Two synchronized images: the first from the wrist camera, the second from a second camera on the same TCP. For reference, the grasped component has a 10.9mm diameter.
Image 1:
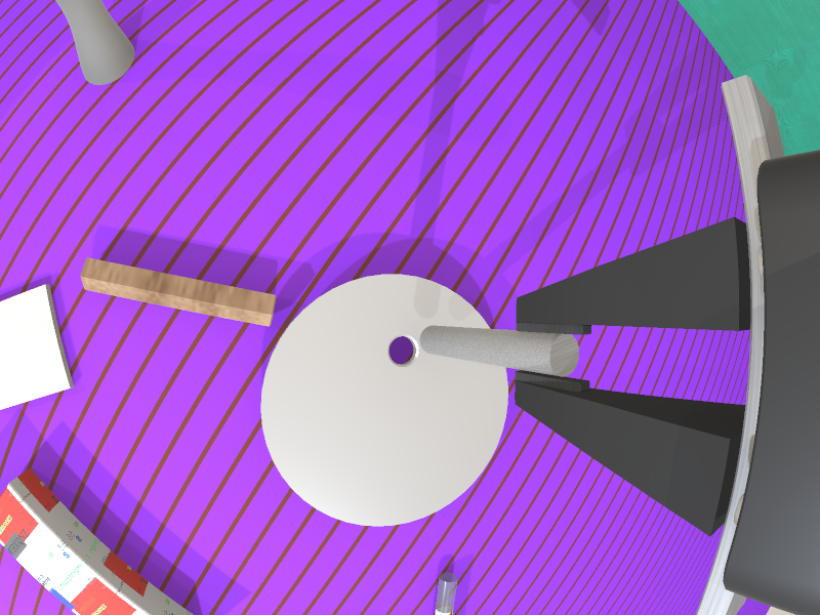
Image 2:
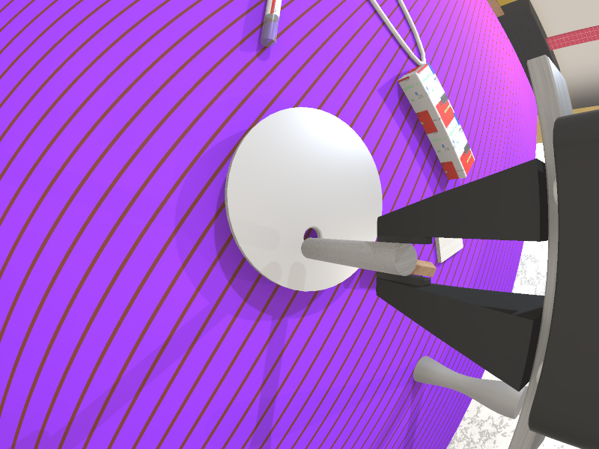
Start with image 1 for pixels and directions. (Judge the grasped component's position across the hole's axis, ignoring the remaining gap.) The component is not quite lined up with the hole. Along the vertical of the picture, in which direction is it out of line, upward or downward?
Upward
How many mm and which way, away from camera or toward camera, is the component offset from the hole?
7.2 mm away from the camera.
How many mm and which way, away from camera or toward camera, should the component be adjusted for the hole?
7.2 mm toward the camera.
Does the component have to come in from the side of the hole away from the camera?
Yes
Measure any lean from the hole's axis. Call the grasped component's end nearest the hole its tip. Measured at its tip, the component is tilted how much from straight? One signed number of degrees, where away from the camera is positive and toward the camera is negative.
-6°
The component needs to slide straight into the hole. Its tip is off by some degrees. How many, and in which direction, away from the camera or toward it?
6 degrees, toward the camera.
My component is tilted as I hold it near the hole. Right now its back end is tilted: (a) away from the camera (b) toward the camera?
a
